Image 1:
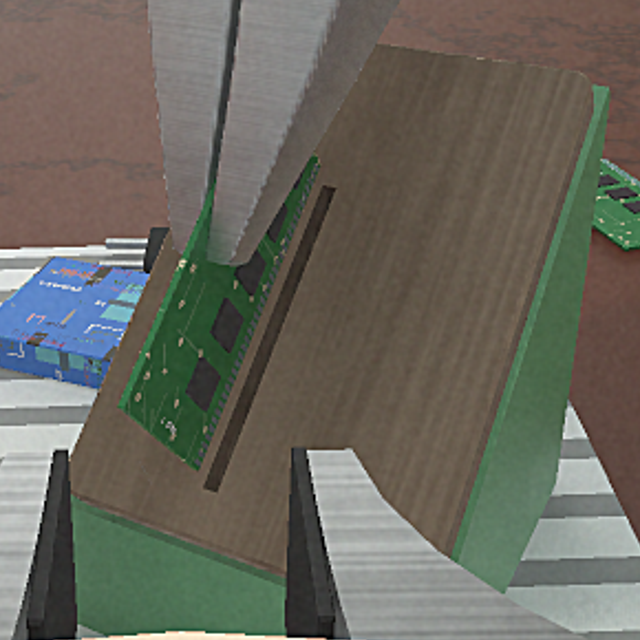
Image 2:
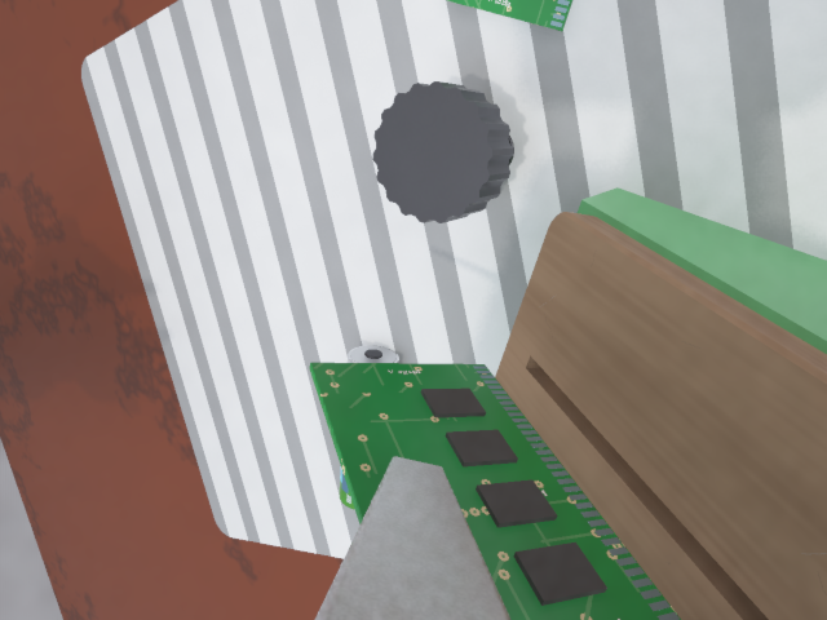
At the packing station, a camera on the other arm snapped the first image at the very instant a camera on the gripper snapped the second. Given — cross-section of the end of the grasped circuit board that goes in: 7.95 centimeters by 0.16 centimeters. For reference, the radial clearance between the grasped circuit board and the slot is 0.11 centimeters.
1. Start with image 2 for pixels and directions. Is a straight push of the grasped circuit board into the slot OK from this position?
Yes. It's lined up and straight, so guide it straight in.
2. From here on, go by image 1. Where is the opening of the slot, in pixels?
(272, 331)
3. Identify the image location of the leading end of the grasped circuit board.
(259, 310)
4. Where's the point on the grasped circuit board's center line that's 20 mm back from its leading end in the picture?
(233, 274)
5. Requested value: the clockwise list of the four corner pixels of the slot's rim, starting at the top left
(322, 185), (336, 187), (217, 493), (202, 488)
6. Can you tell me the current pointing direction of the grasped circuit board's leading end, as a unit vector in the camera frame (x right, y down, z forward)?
[0.33, 0.43, 0.84]
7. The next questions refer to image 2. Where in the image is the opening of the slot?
(628, 475)
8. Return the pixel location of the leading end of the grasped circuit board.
(574, 484)
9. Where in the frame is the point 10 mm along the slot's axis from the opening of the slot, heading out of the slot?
(589, 479)
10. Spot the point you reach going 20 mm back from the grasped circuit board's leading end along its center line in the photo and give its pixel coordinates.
(483, 494)
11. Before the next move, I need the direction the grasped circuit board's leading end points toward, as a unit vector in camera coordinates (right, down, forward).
[0.90, 0.05, 0.43]
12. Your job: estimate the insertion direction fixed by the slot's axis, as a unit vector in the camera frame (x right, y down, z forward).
[0.90, 0.05, 0.43]
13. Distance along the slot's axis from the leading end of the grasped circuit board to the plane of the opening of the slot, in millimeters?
13 mm
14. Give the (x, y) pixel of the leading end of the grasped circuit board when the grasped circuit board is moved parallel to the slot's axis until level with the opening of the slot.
(627, 479)
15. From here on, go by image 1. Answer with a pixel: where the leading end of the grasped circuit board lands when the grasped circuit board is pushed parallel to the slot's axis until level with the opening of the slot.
(275, 332)
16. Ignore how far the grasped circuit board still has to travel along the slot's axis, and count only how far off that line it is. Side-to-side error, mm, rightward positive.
1 mm
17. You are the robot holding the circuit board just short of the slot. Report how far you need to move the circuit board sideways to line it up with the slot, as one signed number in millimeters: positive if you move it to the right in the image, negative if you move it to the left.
-1 mm
